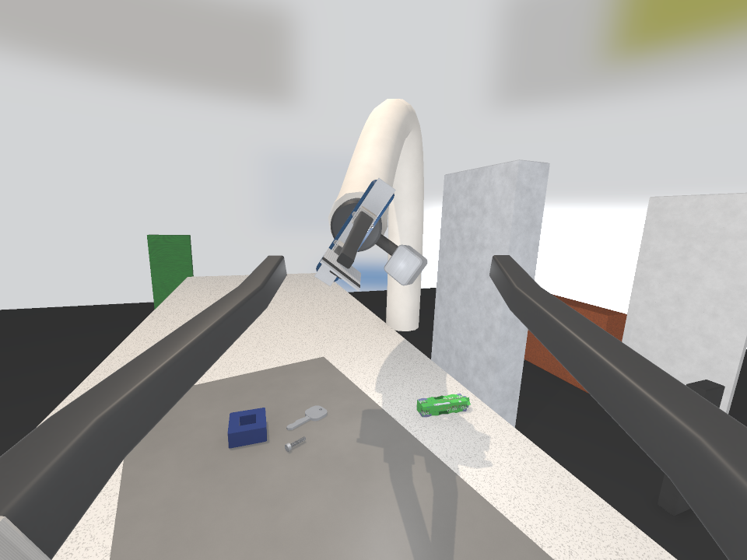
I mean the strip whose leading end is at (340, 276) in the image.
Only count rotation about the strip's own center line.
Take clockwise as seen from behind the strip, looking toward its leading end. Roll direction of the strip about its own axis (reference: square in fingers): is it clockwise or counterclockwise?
counterclockwise

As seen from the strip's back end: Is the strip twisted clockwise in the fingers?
no

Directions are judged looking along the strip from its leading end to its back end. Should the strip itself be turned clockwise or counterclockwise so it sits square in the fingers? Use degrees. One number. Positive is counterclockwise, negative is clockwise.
4.9

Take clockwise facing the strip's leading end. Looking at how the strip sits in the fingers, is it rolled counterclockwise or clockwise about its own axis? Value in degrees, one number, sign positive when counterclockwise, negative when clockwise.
-4.9
